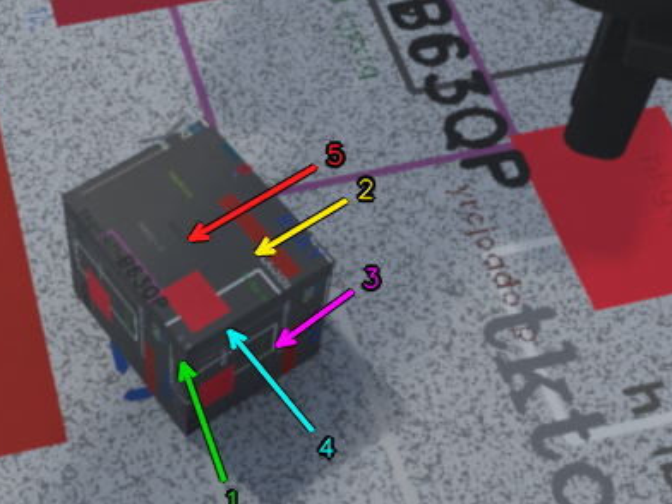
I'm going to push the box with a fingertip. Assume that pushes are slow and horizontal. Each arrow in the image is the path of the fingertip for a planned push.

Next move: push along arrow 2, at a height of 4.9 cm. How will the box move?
It slides, and turns clockwise by about 20° (seen from above).
